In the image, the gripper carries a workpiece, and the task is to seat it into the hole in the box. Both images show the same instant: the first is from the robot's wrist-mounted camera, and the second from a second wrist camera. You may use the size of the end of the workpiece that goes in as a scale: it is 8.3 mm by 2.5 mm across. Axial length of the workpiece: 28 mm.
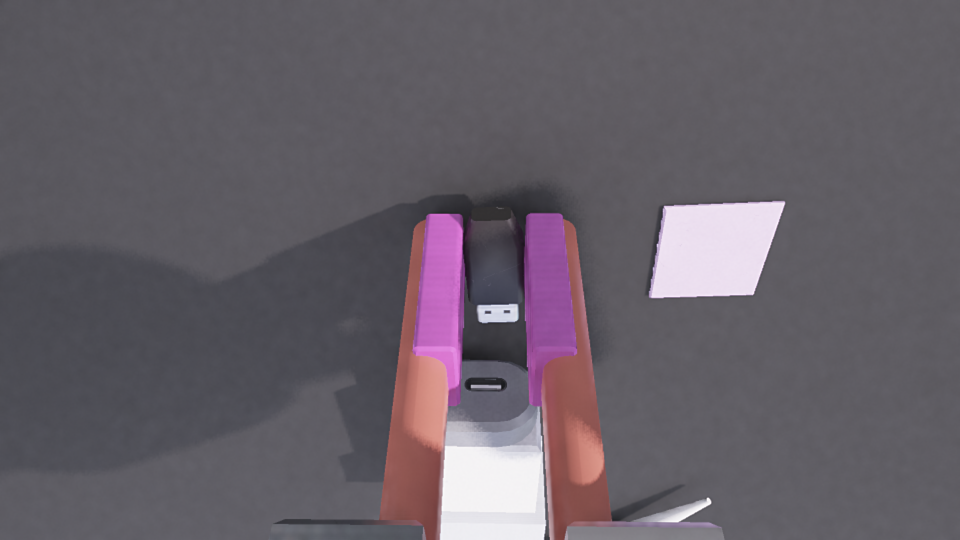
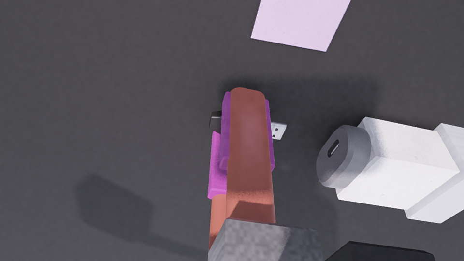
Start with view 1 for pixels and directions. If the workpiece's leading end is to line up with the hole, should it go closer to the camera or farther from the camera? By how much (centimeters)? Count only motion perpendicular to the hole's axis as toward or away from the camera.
closer, 0.15 cm
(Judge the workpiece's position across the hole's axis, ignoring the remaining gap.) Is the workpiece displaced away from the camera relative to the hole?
Yes
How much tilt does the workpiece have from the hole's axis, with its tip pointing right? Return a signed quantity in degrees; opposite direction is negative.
+2
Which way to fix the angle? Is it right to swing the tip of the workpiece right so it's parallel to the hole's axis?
no
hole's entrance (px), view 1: (485, 384)
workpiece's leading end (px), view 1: (498, 317)
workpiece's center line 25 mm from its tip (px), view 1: (492, 226)
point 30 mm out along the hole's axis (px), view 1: (484, 296)
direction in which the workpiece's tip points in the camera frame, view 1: [0.06, 0.68, 0.73]
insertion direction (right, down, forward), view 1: [0.02, 0.69, 0.73]
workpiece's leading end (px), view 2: (283, 131)
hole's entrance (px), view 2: (333, 148)
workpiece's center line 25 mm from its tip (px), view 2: (218, 121)
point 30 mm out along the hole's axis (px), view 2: (260, 135)
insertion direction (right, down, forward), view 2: [0.97, 0.18, 0.17]
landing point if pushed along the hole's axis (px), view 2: (335, 141)
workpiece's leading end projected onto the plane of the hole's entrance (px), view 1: (497, 378)
